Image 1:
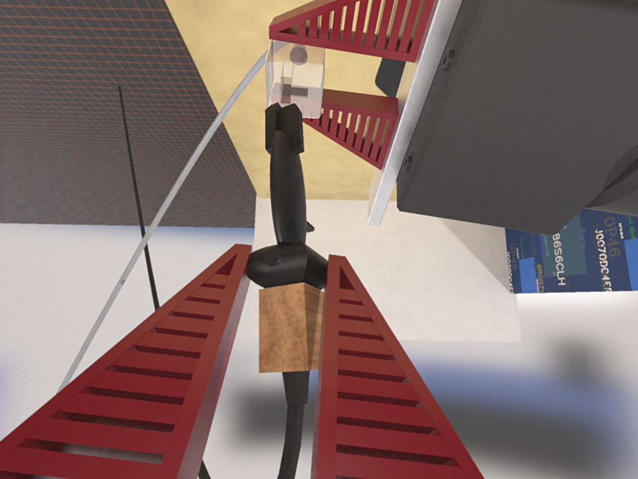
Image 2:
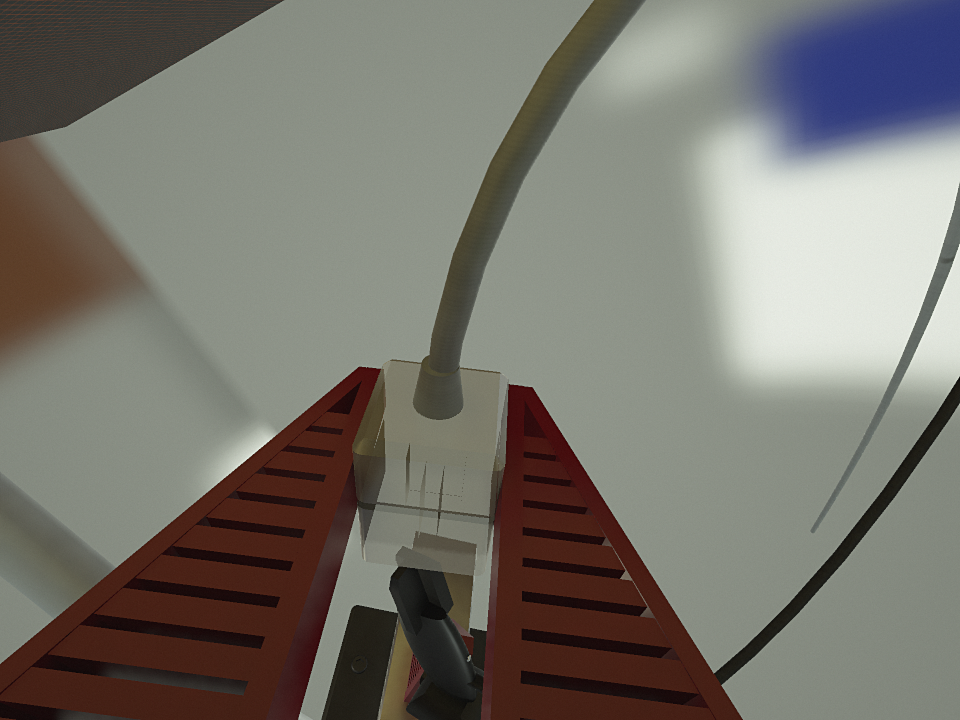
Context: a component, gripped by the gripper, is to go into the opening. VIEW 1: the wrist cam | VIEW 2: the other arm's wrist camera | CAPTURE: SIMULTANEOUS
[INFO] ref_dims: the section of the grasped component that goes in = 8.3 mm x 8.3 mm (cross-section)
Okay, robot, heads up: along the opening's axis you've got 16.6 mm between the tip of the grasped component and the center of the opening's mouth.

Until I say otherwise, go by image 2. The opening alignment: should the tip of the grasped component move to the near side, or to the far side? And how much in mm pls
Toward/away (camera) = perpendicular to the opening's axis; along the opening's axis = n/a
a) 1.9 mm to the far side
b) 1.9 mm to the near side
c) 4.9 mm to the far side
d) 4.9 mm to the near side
b

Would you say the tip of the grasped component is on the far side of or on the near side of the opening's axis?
far side

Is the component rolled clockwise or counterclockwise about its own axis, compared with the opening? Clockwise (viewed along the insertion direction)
counterclockwise

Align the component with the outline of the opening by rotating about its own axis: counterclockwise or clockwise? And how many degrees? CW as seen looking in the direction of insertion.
27 deg clockwise

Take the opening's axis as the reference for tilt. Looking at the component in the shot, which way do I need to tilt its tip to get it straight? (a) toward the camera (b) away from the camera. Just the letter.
a

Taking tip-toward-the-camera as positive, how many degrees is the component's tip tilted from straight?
-9 degrees

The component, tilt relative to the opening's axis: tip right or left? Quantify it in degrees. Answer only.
15 deg left

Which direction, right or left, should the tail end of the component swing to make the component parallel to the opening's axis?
left
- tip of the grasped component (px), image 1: (286, 108)
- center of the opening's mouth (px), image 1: (294, 91)
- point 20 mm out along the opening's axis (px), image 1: (289, 130)
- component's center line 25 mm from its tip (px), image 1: (289, 190)
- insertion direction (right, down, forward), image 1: [0.03, -0.79, 0.61]
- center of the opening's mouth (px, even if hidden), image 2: (431, 517)
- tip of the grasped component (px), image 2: (405, 564)
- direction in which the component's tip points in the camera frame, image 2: [-0.19, -0.86, -0.48]
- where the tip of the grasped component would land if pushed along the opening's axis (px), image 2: (405, 506)
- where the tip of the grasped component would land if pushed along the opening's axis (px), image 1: (290, 77)

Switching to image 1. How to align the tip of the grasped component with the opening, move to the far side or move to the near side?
far side

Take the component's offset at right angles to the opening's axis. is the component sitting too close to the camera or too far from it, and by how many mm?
too close to the camera, 4.1 mm
